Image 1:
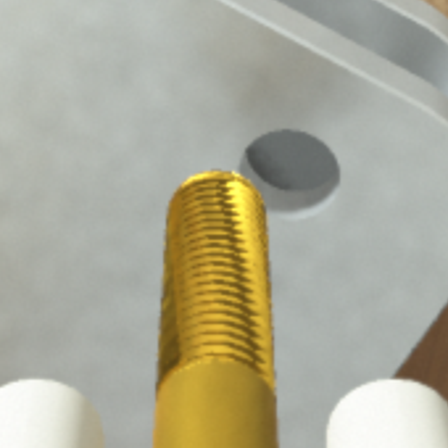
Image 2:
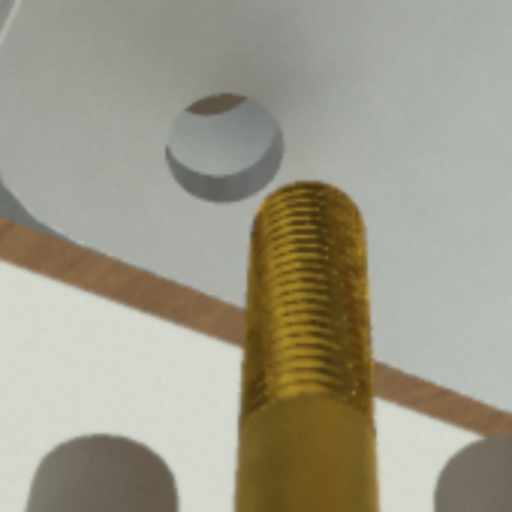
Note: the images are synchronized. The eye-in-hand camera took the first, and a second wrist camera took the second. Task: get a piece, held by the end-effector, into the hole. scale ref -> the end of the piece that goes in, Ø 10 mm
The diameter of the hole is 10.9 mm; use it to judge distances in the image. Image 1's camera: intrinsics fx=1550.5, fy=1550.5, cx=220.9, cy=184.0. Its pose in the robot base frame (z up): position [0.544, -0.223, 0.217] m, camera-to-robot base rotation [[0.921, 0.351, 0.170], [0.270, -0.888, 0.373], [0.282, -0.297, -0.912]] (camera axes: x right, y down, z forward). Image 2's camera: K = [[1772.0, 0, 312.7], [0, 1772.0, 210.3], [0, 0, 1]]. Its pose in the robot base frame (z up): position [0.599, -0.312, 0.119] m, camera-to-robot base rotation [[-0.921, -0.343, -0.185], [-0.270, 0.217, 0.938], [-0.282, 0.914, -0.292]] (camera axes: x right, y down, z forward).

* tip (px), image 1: (216, 212)
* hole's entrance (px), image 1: (289, 175)
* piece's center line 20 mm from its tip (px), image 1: (216, 321)
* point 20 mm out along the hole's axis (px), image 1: (270, 275)
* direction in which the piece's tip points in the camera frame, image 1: [0.00, -0.46, 0.89]
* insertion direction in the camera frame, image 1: [0.13, -0.48, 0.87]
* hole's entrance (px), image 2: (225, 149)
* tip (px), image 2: (308, 228)
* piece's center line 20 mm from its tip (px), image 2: (307, 351)
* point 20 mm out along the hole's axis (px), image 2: (245, 246)
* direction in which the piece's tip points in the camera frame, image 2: [0.00, -0.46, 0.89]
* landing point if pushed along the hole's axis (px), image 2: (290, 168)
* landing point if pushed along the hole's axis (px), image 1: (232, 152)

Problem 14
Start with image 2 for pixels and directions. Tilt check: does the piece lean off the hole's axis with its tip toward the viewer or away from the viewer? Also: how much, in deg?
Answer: 0 degrees

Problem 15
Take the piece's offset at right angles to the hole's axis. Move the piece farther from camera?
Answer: No

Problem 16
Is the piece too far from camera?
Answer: Yes

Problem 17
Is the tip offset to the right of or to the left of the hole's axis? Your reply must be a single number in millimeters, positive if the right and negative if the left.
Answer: 5.4

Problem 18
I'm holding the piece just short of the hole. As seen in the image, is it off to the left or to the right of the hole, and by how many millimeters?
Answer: To the right, 5.4 mm

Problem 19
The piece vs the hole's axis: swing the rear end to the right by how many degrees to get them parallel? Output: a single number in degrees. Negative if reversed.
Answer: 8

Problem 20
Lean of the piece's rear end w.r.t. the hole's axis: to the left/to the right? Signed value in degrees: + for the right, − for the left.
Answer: -8
